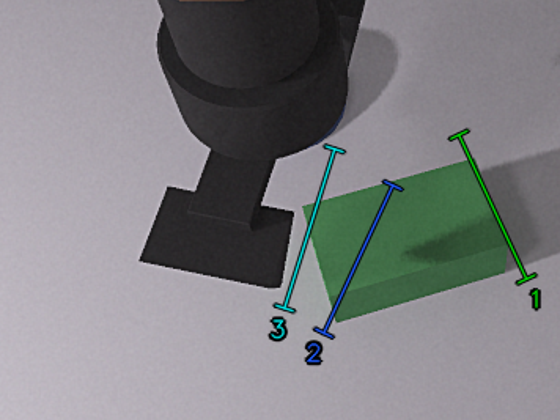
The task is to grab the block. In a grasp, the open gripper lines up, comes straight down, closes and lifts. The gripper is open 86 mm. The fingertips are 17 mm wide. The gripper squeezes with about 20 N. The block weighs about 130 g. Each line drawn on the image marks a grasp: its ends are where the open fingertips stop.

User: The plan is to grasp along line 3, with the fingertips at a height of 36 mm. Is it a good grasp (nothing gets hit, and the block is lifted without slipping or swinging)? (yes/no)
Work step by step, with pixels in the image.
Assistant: Open fingertips: (284, 308) and (334, 149)
Way in: clear.
Between the pads: nothing. They close 3 mm short of it.
Answer: no
